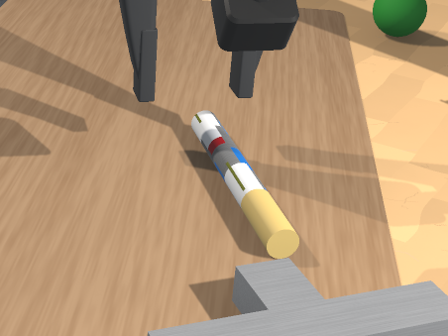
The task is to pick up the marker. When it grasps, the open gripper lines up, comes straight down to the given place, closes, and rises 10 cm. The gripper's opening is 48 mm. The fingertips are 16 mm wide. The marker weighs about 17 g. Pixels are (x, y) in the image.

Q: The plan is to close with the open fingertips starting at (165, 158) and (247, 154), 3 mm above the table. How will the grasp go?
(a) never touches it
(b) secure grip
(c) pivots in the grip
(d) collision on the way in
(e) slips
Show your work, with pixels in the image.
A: Way in: clear.
The fingers overlap it by 13 mm from their tips.
Width at the pads: 17 mm
Once gripped, the pads press on it head-on.
Weight: about 17 g
Center of mass: (238, 175), 35 mm horizontally from the middle of where it's gripped
The pads can hold that.
Answer: b
